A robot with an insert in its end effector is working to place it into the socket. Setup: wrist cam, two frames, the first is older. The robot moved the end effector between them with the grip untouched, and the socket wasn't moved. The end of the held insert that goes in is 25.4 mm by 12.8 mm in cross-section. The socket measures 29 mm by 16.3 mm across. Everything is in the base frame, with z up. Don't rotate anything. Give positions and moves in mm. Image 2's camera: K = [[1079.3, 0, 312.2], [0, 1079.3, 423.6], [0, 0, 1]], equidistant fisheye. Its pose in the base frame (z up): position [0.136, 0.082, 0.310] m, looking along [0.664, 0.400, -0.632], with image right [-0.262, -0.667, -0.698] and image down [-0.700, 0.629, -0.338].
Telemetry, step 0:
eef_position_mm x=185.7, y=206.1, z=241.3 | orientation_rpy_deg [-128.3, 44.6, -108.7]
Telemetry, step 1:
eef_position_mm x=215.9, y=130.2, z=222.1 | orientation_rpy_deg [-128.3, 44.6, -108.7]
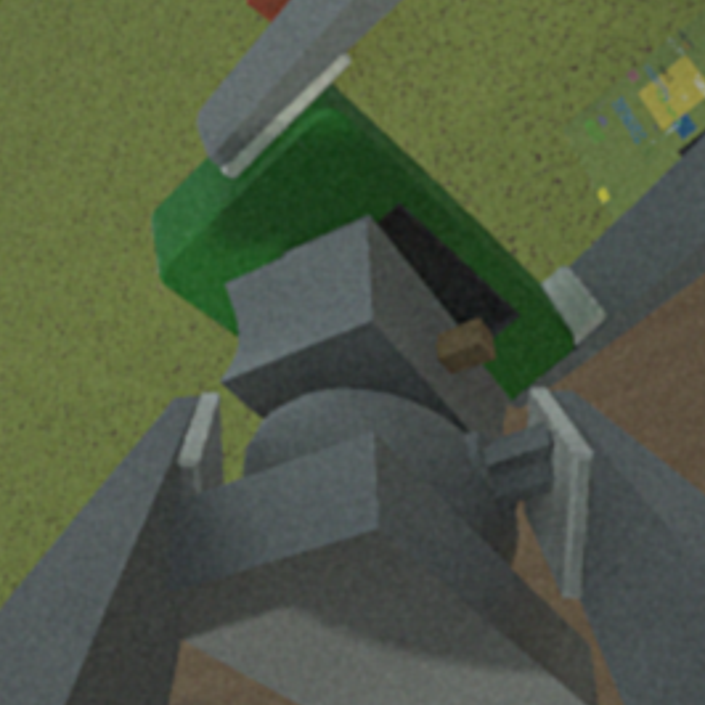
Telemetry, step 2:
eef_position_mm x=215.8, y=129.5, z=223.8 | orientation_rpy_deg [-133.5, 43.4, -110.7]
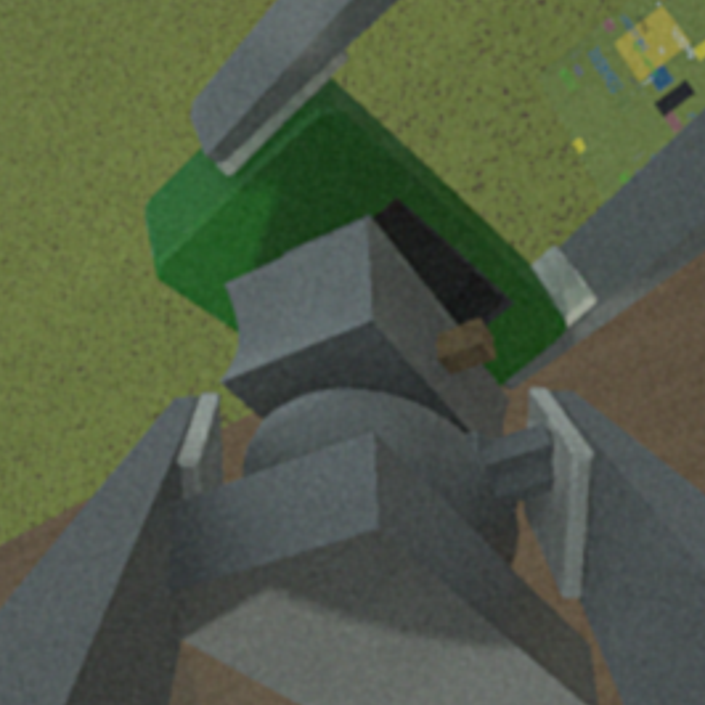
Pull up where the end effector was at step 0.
x=185.7, y=206.1, z=241.3

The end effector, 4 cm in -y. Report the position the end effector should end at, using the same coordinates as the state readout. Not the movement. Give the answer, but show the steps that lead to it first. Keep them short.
Now at x=215.8, y=129.5, z=223.8
Move by x=0.0, y=-40.0, z=0.0
x: 215.8 + 0.0 = 215.8
y: 129.5 - 40.0 = 89.5
z: 223.8 + 0.0 = 223.8
=> x=215.8, y=89.5, z=223.8

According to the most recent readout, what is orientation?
[-133.5, 43.4, -110.7]
